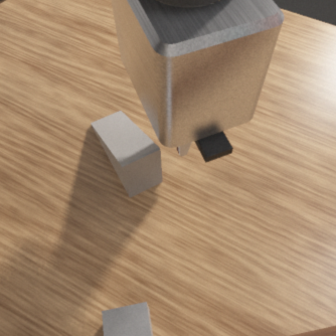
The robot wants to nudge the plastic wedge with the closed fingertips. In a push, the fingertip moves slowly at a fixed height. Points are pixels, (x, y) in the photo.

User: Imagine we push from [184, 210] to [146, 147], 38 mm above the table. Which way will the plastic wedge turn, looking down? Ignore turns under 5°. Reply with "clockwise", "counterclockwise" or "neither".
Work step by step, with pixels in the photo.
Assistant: In the photo, it goes mostly up.
The center of mass is at [128, 152]. Projected to the push's height, it's at [125, 134].
The push's line passes right of the center of mass.
Pushing up, right of the center of mass, turns it counterclockwise.
Answer: counterclockwise
